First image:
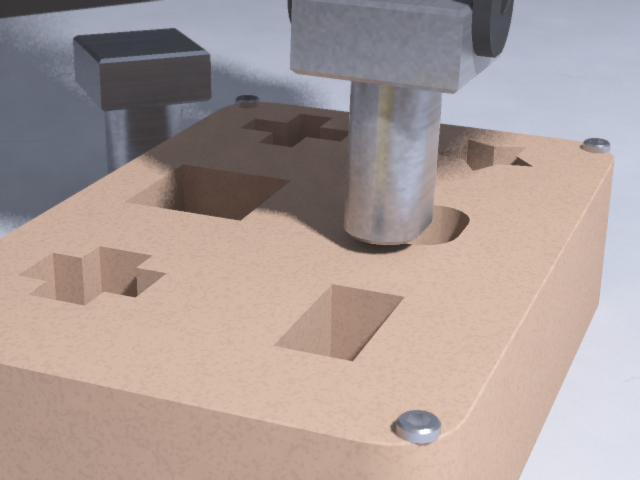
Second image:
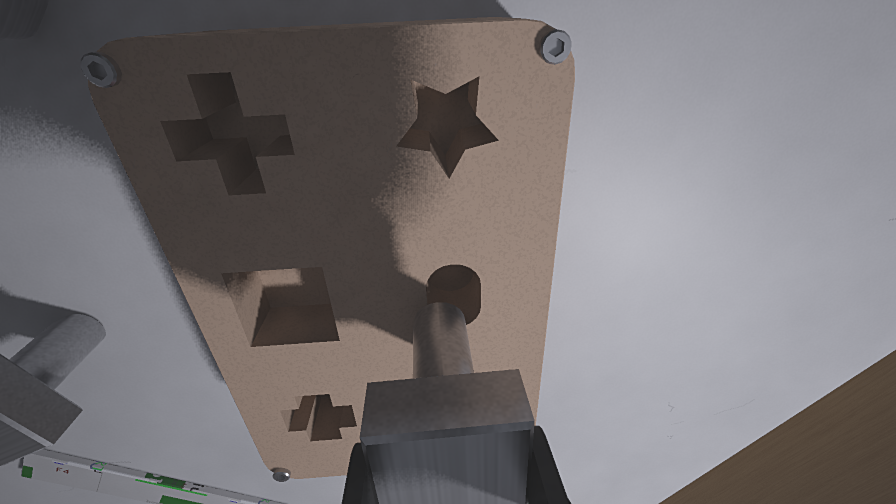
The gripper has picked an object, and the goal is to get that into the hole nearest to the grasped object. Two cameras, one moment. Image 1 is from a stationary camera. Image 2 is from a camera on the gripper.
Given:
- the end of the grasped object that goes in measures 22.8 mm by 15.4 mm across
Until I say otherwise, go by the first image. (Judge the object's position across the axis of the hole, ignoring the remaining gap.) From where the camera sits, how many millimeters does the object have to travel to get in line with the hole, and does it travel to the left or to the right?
7.6 mm, to the right

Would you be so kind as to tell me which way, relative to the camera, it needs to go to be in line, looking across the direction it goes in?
Away from the camera

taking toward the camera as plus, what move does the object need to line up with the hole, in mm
-8.6 mm

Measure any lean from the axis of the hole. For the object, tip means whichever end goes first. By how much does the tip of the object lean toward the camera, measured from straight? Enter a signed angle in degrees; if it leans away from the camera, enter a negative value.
1.8°
